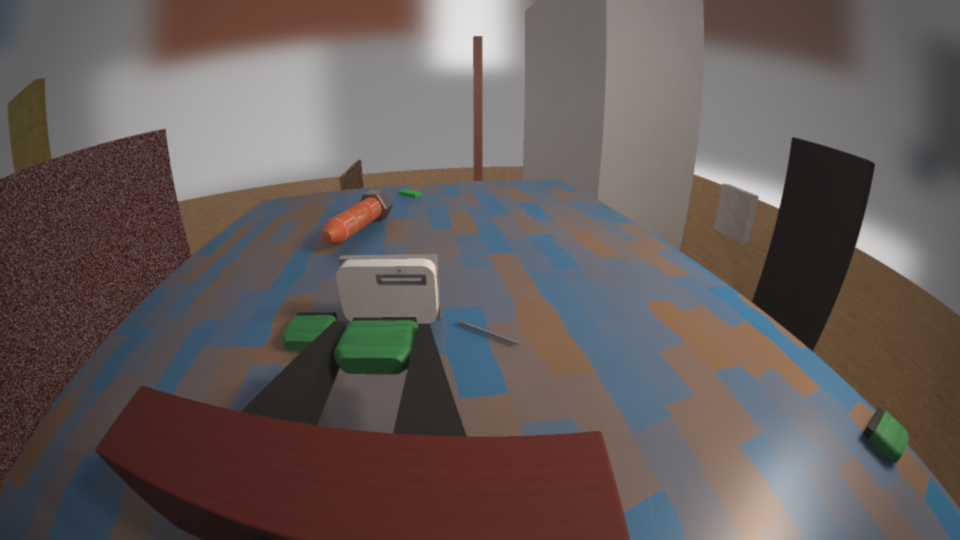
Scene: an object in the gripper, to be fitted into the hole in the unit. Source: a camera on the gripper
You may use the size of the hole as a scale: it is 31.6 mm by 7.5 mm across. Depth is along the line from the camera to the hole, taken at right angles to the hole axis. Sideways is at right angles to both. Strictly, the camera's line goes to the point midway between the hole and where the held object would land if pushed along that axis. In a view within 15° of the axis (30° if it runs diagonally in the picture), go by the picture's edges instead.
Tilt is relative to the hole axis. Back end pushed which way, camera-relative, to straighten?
Away from the camera.
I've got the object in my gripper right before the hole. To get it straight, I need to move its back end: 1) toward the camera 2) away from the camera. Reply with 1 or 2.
2
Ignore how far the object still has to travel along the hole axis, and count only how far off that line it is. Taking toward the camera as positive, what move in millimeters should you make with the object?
-6 mm
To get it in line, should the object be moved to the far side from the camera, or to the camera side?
To the far side from the camera, 6 mm.
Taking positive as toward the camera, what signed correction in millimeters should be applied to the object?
-6 mm
